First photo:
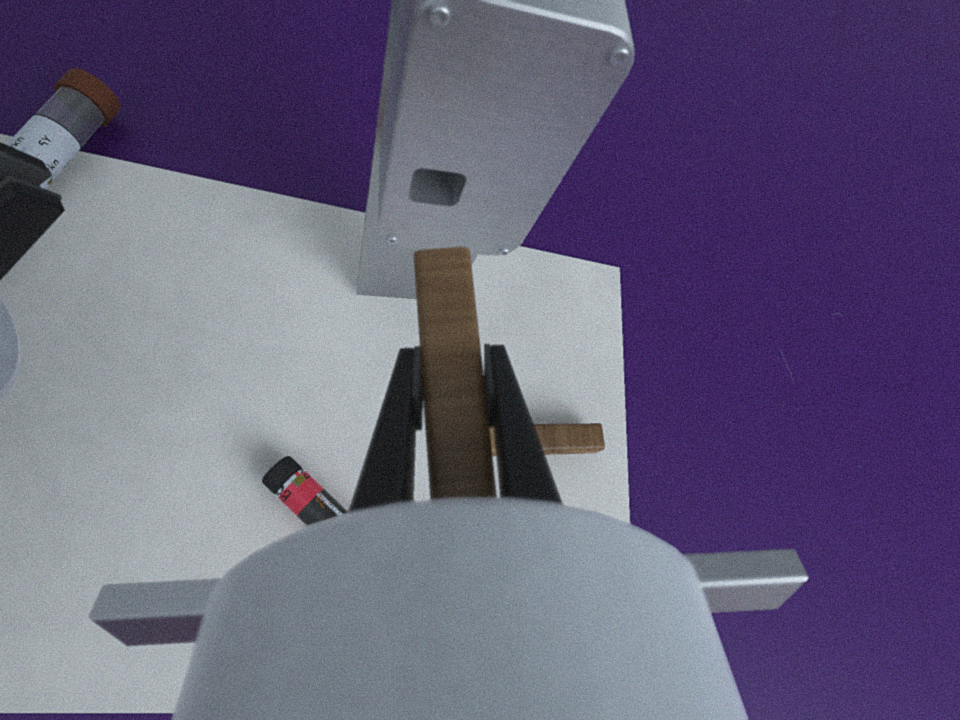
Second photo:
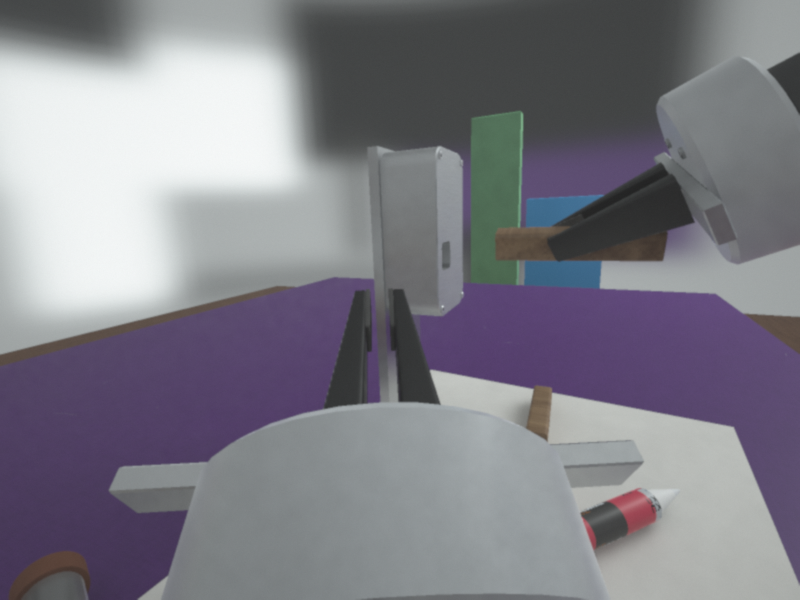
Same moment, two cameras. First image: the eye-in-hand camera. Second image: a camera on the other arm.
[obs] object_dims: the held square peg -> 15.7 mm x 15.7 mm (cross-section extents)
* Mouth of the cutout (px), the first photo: [436, 188]
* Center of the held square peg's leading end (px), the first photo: [442, 262]
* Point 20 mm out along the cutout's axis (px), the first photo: [438, 243]
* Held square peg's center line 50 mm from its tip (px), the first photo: [458, 436]
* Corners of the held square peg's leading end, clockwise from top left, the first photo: [412, 250], [470, 245], [469, 273], [417, 277]
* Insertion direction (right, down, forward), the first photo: [-0.05, -0.94, 0.34]
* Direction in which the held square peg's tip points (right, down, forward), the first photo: [-0.10, -0.94, 0.32]
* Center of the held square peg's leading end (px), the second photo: [497, 244]
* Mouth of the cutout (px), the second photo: [446, 255]
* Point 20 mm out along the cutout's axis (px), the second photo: [478, 255]
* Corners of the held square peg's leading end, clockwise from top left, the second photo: [498, 226], [499, 252], [495, 261], [495, 235]
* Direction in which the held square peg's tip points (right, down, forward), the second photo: [-0.93, -0.04, 0.36]
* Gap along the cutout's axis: 30.8 mm
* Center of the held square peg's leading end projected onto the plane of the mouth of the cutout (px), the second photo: [445, 244]
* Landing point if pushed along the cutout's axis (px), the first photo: [440, 173]

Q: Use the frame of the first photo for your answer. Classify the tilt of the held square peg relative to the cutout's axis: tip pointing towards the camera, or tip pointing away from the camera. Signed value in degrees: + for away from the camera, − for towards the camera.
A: -1

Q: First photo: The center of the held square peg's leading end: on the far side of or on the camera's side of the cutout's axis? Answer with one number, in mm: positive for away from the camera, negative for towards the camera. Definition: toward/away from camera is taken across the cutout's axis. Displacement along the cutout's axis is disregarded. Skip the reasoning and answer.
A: -6.8

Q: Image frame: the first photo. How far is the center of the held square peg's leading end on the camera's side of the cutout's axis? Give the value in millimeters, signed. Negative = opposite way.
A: 6.8

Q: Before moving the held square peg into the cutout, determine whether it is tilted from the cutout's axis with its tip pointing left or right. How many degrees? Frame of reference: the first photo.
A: Left, 3°

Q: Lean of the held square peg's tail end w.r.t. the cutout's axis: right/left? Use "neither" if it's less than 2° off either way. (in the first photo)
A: Right

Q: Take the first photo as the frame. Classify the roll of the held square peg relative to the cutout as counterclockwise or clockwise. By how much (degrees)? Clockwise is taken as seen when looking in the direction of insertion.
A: Counterclockwise, 14°

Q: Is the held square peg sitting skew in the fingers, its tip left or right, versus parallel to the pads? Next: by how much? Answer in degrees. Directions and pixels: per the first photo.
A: Left, 3°

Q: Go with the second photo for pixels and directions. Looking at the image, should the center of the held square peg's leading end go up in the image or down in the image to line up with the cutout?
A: Down
